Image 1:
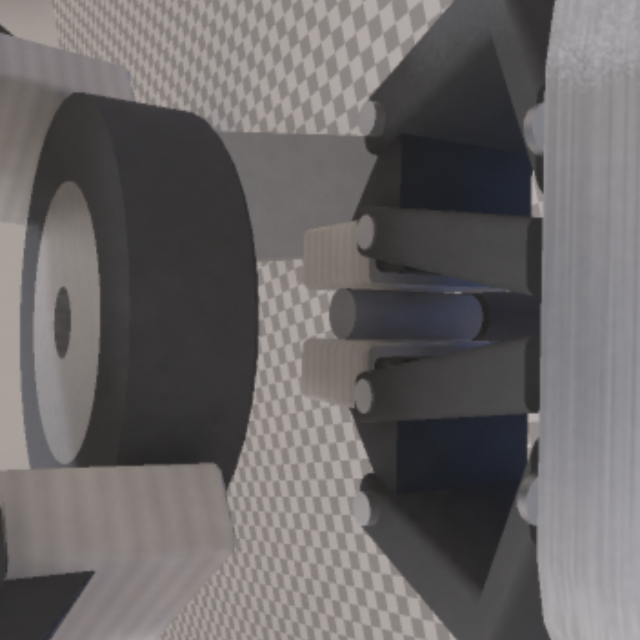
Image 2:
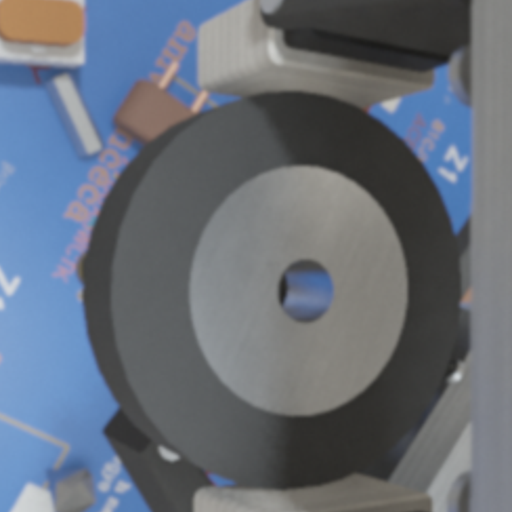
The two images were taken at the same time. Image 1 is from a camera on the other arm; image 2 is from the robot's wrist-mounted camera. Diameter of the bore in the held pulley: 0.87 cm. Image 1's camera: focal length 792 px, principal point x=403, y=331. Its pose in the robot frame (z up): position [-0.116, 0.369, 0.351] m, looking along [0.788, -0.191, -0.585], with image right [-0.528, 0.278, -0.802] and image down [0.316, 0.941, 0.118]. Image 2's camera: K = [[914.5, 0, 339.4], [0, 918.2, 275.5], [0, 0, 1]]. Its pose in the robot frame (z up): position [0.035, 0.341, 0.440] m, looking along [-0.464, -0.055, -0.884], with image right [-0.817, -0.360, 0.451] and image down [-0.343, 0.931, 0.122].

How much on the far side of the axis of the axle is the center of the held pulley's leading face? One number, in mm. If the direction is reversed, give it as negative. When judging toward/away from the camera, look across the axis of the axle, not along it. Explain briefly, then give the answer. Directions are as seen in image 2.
Image 2: leading end at x=262, y=288, axle at x=197, y=271
Image 1: leading end at x=171, y=324, axle at x=342, y=313
Let g be the gap along the axis, d the offset away from image 2's camera, and s the offset downward in image 2
s ≈ 2.2 mm
In image 2 it looks 9.5 mm out along the axis: 0.38 g + 0.92 d - 0.02 s = 9.5
In image 1 it looks 21.9 mm out along the axis: 0.86 g - 0.41 d - 0.32 s = 21.9
Solving: g = 26.1 mm, d = -0.4 mm
=> -0.4
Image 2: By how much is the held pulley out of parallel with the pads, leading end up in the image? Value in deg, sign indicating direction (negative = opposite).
2
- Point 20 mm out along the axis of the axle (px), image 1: x=214, y=309
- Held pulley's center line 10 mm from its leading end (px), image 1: x=91, y=323
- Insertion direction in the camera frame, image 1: [0.81, 0.01, 0.58]
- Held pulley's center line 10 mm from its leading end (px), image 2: x=294, y=290
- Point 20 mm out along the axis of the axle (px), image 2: x=248, y=273
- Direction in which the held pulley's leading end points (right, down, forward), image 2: [-0.52, -0.01, 0.85]
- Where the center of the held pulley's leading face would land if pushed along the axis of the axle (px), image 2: x=194, y=284
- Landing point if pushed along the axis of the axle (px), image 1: x=344, y=327
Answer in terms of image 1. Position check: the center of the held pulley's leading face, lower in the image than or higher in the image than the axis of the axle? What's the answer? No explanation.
Lower
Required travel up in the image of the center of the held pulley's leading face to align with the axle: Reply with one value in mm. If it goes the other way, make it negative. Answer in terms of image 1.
2.1
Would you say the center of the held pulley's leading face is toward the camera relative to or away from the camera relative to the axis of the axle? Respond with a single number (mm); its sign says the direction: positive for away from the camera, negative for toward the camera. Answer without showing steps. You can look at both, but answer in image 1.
-0.9
